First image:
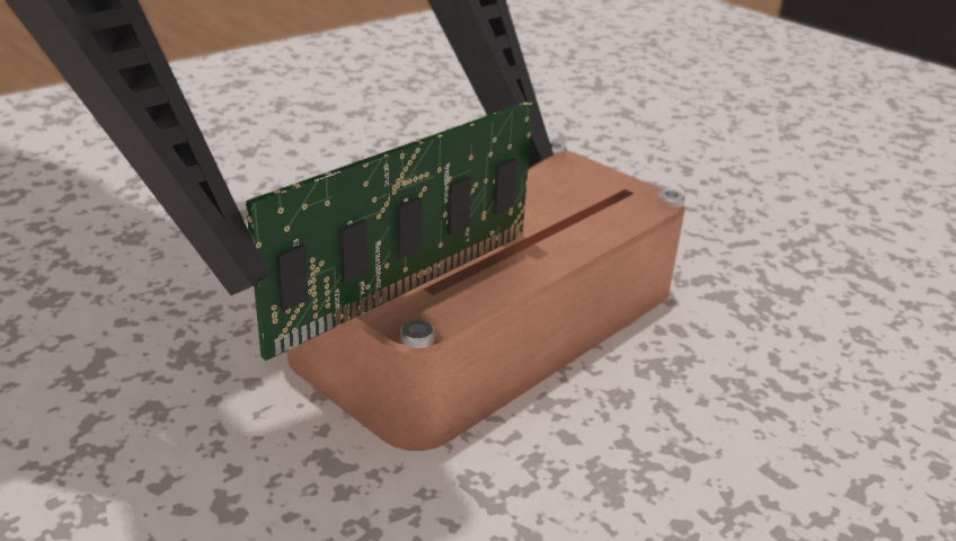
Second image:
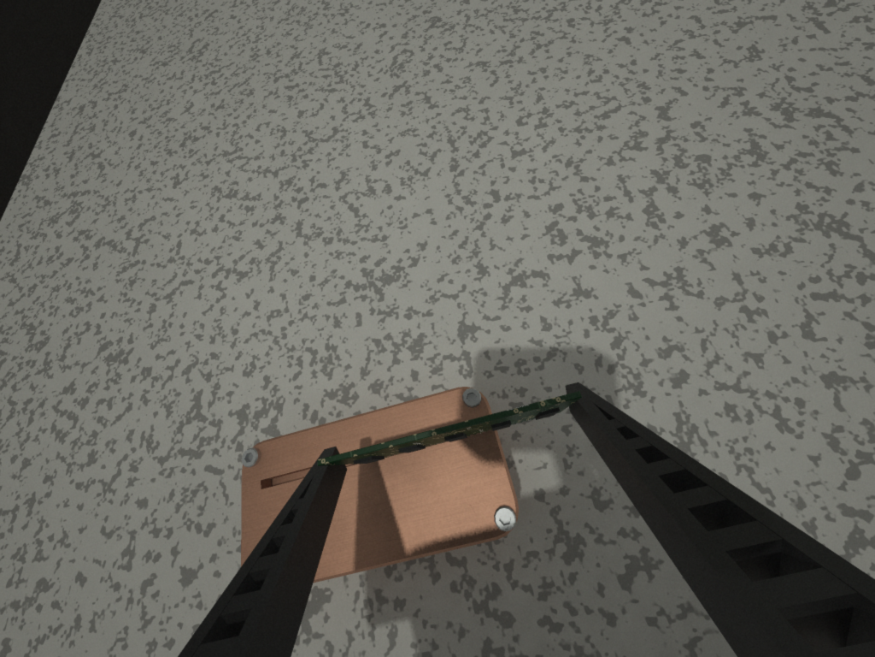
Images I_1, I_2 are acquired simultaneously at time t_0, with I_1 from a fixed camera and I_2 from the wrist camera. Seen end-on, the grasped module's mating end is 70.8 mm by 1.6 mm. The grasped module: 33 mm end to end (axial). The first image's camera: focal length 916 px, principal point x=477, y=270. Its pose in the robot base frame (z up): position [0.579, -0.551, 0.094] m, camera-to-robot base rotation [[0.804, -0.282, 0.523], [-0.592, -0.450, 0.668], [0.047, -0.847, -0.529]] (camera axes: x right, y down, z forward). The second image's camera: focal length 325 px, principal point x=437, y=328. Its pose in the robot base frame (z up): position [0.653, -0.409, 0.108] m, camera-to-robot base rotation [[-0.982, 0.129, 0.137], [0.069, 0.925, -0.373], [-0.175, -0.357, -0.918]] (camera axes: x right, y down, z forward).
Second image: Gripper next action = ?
Shift the grasped module 10.6 mm toward the bottom of the picture and 39.8 mm to the far side. Then slide it straight in.
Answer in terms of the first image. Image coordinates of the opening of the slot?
x=539, y=236
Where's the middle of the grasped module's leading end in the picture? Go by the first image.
x=406, y=290
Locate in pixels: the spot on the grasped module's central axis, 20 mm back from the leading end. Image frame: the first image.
x=407, y=205
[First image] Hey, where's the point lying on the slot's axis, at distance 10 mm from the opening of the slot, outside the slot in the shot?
x=543, y=199
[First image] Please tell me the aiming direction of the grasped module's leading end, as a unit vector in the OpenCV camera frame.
[-0.05, 0.85, 0.53]
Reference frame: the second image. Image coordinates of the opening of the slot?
x=351, y=461
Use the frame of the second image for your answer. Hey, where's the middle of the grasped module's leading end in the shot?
x=459, y=436
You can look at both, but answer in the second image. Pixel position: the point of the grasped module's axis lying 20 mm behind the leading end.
x=451, y=432
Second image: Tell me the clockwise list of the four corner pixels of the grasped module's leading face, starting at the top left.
x=367, y=457, x=553, y=409, x=555, y=413, x=368, y=462
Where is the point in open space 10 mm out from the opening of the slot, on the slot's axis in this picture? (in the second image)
x=338, y=461
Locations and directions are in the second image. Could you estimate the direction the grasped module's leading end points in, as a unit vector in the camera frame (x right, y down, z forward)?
[0.17, 0.36, 0.92]
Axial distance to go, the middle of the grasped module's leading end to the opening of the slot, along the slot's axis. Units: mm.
2.0 mm
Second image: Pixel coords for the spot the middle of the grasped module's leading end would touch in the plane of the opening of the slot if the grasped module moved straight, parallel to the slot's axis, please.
x=459, y=436
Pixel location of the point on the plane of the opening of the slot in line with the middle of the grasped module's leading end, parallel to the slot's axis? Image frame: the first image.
x=406, y=298
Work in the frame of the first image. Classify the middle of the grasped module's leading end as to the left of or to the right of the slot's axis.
Left
